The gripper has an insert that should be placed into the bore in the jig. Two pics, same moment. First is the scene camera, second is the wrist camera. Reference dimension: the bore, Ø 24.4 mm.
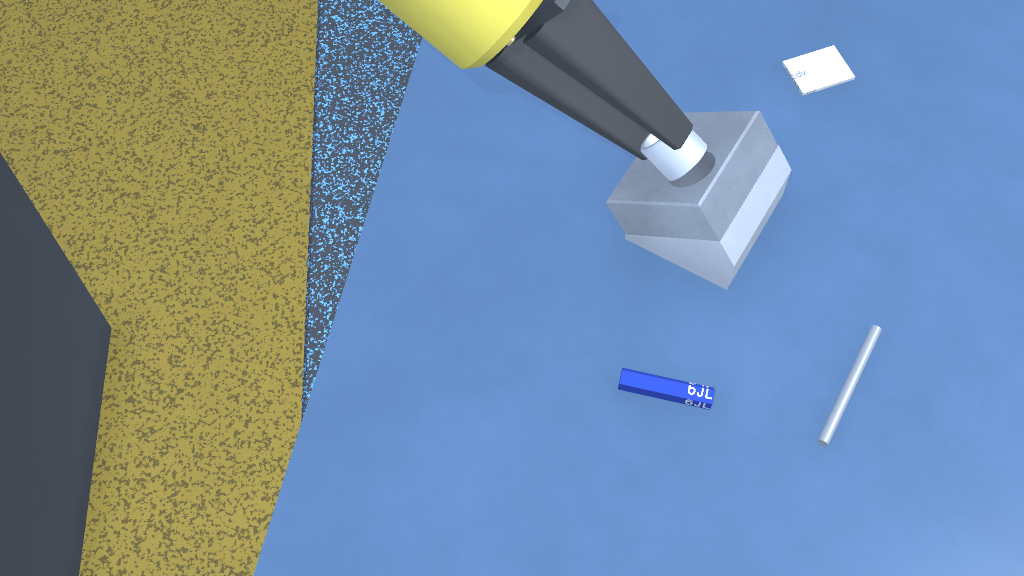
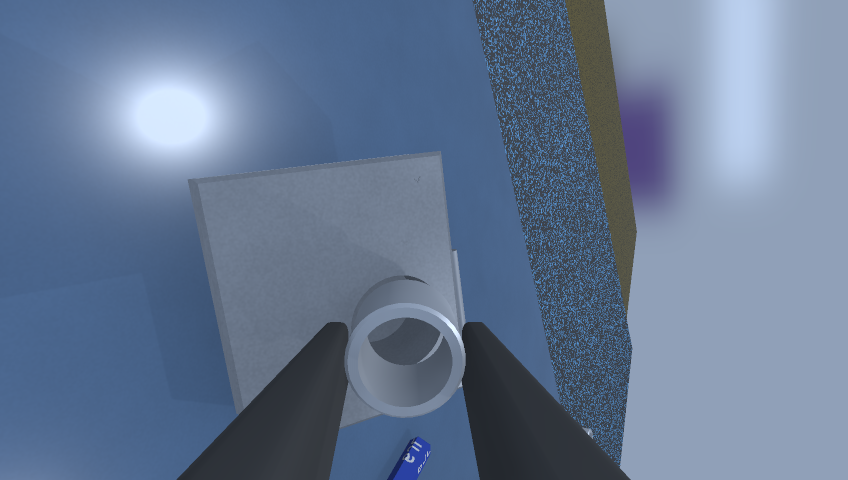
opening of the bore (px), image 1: x=691, y=169
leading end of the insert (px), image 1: x=687, y=162
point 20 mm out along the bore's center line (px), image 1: x=673, y=138
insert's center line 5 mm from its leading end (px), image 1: x=680, y=154
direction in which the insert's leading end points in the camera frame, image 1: [0.70, 0.66, 0.26]
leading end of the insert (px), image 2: x=405, y=328
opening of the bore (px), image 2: x=399, y=323
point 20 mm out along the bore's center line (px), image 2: x=431, y=349
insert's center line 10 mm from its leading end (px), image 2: x=405, y=344
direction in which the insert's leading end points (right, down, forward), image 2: [-0.05, -0.15, 0.99]
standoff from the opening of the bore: 4.5 mm
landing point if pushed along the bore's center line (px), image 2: x=399, y=323
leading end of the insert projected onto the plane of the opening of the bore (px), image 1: x=691, y=169
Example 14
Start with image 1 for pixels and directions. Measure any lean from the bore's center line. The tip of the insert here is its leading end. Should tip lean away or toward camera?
away
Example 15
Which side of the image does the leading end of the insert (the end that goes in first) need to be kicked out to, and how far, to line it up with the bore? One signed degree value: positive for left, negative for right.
13.4°
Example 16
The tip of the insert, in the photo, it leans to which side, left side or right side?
right
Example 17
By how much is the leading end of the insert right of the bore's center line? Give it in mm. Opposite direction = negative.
0.0
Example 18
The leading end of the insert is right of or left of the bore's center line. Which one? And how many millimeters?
0.0 mm
